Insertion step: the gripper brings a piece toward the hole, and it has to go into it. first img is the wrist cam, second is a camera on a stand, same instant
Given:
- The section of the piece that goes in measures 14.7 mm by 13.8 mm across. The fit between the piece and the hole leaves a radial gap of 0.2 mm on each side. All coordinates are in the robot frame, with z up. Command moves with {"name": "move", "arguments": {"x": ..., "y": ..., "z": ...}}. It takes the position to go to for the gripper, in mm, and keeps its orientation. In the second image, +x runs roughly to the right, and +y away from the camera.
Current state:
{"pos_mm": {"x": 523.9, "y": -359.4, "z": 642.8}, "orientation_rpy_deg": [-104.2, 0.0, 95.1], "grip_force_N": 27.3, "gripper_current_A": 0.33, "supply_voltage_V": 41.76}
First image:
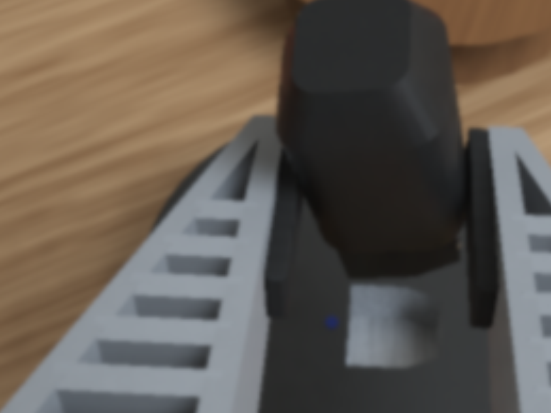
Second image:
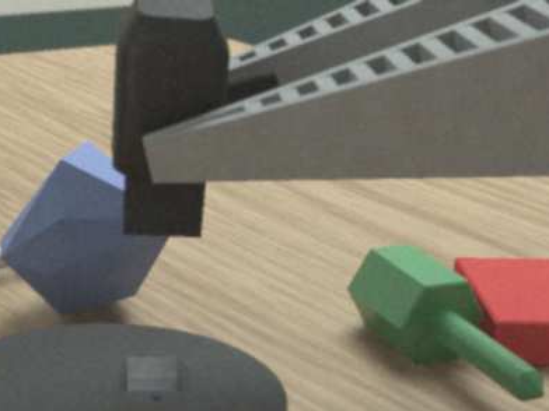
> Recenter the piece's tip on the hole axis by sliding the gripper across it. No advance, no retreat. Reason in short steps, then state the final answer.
Now at {"x": 523.9, "y": -359.4, "z": 642.8}
Move by {"x": -0.8, "y": 0.0, "z": 0.0}
x: 523.9 - 0.8 = 523.1
y: -359.4 + 0.0 = -359.4
z: 642.8 + 0.0 = 642.8
Answer: {"name": "move", "arguments": {"x": 523.1, "y": -359.4, "z": 642.8}}

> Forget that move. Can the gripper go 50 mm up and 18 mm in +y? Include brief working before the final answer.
Now at {"x": 523.9, "y": -359.4, "z": 642.8}
Move by {"x": 0.0, "y": 18.0, "z": 50.0}
x: 523.9 + 0.0 = 523.9
y: -359.4 + 18.0 = -341.4
z: 642.8 + 50.0 = 692.8
Answer: {"name": "move", "arguments": {"x": 523.9, "y": -341.4, "z": 692.8}}
